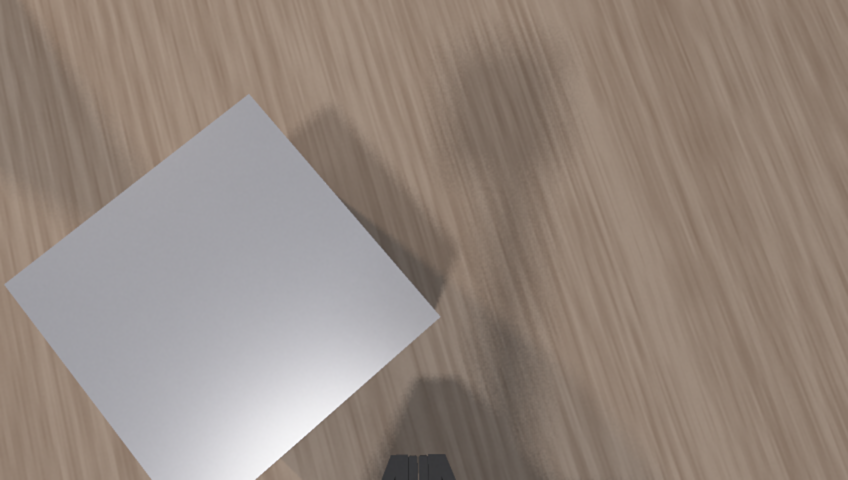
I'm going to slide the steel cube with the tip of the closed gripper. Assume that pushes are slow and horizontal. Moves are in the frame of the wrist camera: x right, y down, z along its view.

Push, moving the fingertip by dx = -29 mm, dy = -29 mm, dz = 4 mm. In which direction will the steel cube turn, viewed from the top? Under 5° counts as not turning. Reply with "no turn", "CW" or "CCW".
no turn

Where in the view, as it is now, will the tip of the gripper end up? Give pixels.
(296, 341)
